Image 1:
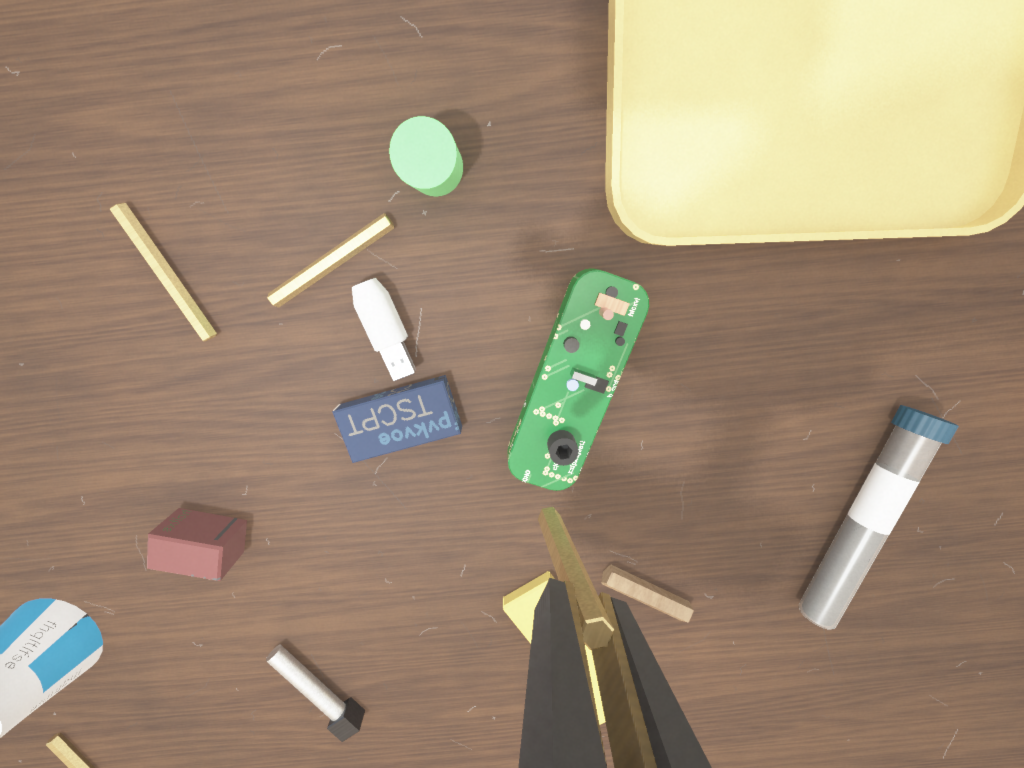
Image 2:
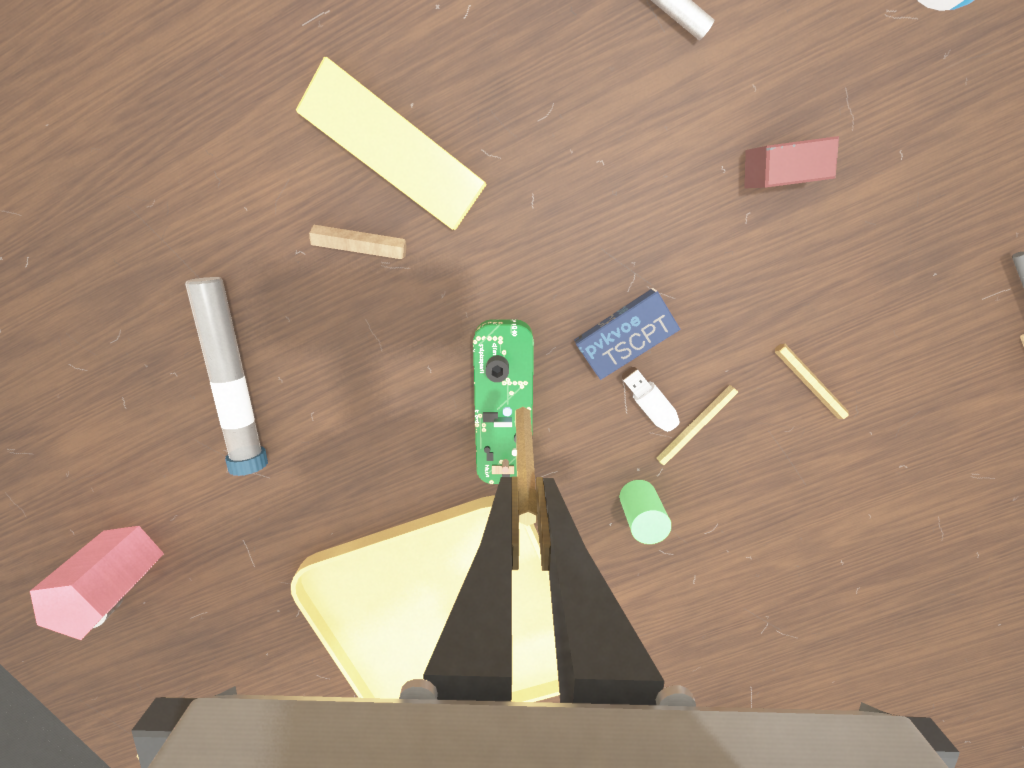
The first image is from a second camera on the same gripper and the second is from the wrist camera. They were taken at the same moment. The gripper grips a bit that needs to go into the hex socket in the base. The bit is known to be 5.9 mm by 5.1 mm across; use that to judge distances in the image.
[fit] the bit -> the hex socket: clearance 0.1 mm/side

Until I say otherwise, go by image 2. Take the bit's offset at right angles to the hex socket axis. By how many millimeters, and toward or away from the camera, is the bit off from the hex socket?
0.8 mm toward the camera.
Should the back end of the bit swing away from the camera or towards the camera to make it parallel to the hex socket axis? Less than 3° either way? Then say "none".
towards
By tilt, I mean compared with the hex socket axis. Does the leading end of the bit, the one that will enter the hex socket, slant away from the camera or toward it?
toward
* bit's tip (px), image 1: x=548, y=516
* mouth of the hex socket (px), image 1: x=564, y=452
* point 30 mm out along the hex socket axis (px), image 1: x=576, y=493
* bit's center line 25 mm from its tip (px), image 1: x=566, y=560
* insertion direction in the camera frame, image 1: [-0.01, -0.27, 0.96]
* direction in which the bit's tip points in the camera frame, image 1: [-0.07, -0.10, 0.99]
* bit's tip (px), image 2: x=522, y=412
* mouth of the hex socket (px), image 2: x=497, y=371
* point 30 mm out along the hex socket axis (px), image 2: x=495, y=396
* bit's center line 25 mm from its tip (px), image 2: x=524, y=457
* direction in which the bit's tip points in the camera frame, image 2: [0.00, -0.50, 0.87]
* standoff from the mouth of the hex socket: 47.3 mm
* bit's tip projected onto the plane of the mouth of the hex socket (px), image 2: x=520, y=370
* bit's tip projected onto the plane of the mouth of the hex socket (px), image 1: x=535, y=445
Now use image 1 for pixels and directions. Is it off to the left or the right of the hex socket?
left
